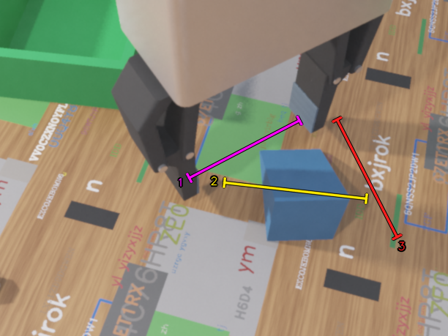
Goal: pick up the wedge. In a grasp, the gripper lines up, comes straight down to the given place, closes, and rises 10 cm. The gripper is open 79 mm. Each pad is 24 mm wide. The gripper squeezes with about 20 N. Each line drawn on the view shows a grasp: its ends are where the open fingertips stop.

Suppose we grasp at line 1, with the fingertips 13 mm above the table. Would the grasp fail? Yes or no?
Yes
